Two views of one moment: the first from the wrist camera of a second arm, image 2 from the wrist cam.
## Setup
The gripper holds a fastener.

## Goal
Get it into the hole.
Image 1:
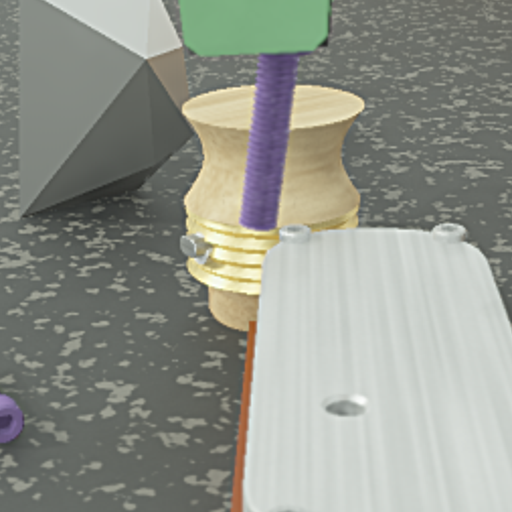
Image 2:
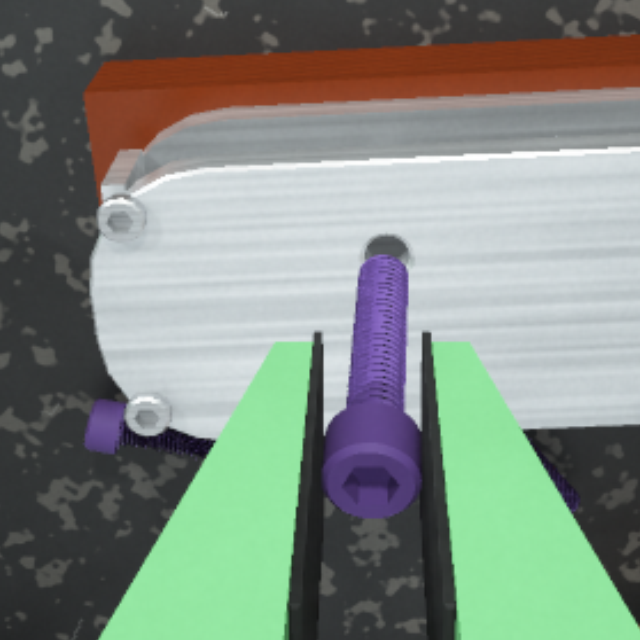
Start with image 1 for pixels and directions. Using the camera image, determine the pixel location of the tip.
(257,224)

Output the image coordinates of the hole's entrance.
(346,405)

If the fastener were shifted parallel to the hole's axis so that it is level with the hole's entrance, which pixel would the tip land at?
(257,402)

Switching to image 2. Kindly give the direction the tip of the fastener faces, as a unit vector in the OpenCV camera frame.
[0.04, -0.43, 0.90]

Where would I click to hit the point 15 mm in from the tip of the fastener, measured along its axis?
(377,379)

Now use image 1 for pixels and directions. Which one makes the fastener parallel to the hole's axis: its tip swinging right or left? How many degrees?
7° right

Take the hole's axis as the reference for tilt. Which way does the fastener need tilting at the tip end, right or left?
Right

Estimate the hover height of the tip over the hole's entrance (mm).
25.2

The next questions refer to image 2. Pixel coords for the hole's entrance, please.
(386,258)

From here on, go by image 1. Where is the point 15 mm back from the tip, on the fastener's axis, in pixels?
(272,107)

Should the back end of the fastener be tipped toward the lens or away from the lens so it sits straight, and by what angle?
Away from the lens, 2°

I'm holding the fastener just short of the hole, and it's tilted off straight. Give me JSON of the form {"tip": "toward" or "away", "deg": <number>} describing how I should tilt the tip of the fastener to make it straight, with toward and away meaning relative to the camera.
{"tip": "toward", "deg": 2}

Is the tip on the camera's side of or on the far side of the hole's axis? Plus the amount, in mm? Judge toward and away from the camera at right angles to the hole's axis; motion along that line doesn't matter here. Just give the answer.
0.2 mm to the far side

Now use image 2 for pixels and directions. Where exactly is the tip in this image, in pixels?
(383,274)

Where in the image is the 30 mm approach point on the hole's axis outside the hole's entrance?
(387,408)

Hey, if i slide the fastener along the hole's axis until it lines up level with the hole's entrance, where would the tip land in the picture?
(384,168)

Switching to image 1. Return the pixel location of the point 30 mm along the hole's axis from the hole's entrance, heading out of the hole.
(354,187)
